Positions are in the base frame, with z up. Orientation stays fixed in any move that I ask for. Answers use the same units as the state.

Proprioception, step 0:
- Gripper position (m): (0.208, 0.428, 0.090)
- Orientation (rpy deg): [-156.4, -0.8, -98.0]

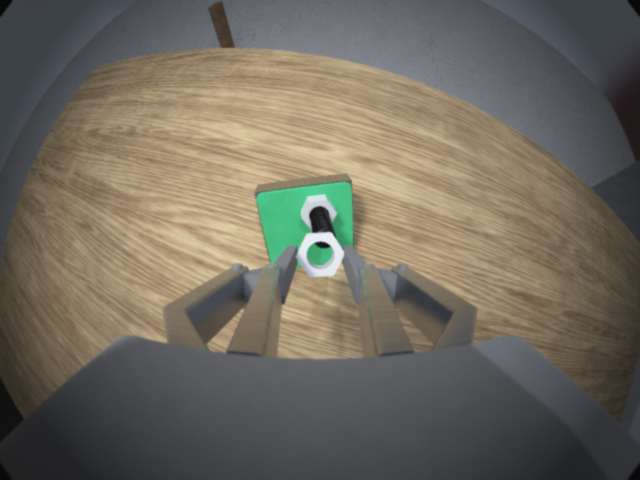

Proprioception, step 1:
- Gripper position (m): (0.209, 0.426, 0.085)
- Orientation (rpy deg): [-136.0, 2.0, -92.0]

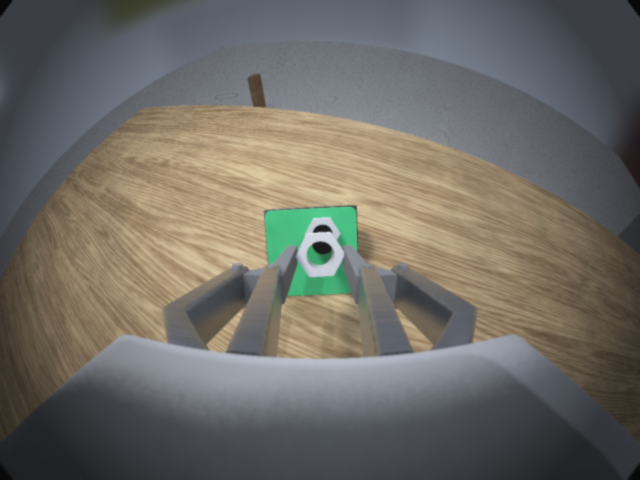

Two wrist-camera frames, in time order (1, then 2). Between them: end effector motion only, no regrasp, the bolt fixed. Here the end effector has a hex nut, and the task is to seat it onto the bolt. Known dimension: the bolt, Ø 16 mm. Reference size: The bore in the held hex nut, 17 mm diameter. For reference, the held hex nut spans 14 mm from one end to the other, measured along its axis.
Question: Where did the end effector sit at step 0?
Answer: (0.208, 0.428, 0.090)
